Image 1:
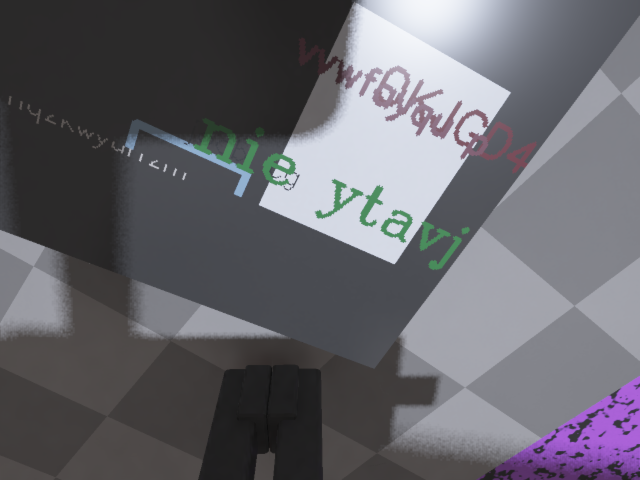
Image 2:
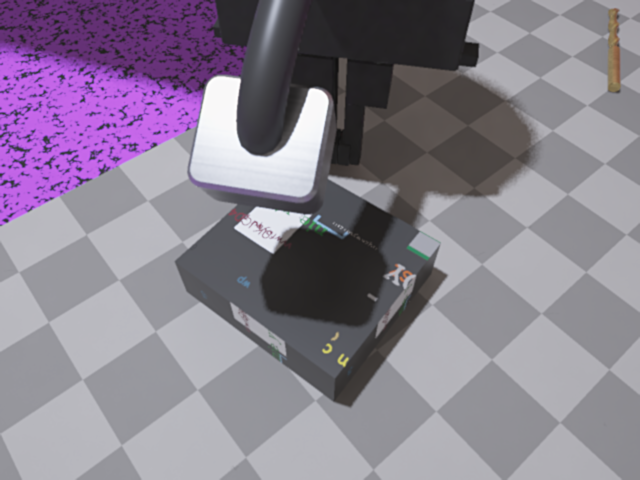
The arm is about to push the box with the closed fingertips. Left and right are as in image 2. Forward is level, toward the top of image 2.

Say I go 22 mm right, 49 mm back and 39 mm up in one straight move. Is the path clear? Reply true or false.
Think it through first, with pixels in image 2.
Path of the gripper's tip: [339, 156] to [395, 175]
Height above the table: 6 mm to 44 mm
Nothing is in the way.
Answer: true
